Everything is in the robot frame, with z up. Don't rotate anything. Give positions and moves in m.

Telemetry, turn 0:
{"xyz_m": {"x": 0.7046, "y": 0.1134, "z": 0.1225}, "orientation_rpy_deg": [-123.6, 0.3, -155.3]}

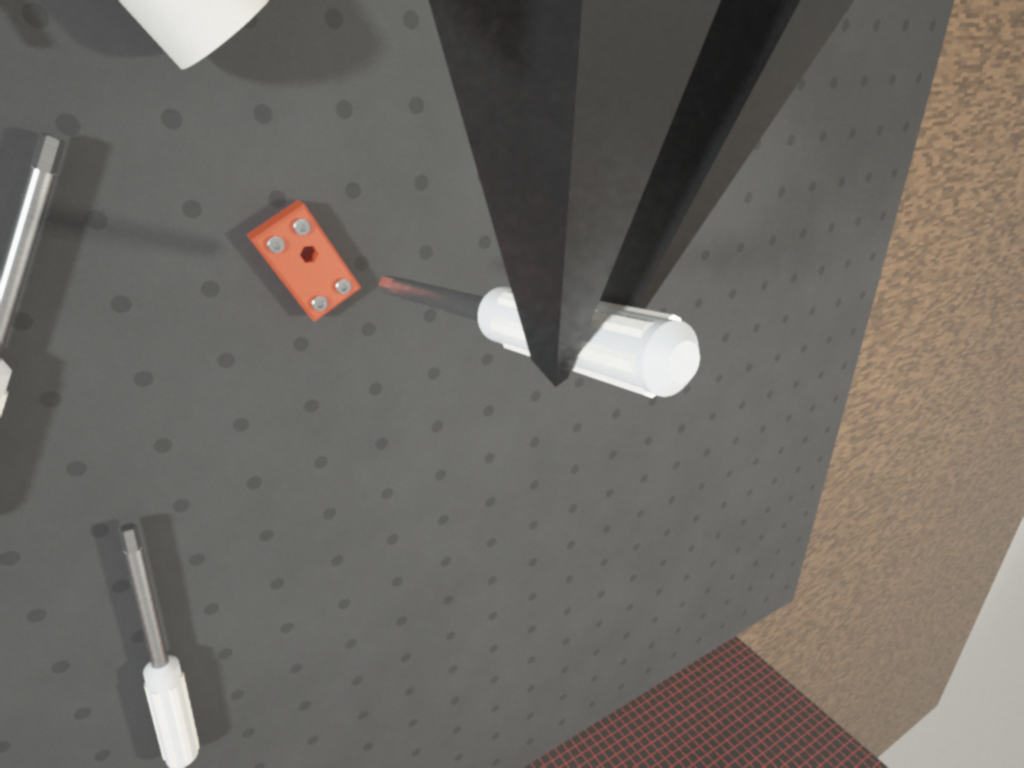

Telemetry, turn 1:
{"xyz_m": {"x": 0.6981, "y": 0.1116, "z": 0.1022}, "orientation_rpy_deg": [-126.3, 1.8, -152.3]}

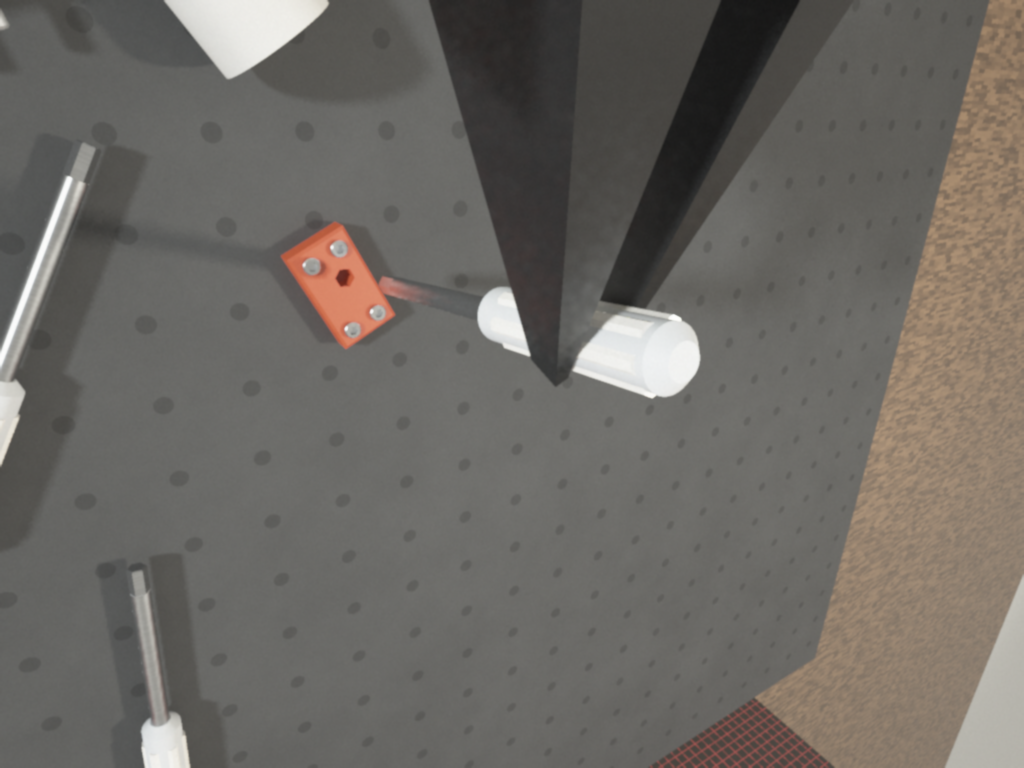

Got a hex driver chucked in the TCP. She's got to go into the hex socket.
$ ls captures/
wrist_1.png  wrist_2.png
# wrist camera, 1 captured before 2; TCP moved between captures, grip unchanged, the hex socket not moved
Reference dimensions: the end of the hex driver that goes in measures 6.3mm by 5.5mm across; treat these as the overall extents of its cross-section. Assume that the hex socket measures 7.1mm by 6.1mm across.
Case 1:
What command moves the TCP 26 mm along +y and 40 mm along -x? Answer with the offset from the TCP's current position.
{"x": -0.0400, "y": 0.0260, "z": 0.0000}
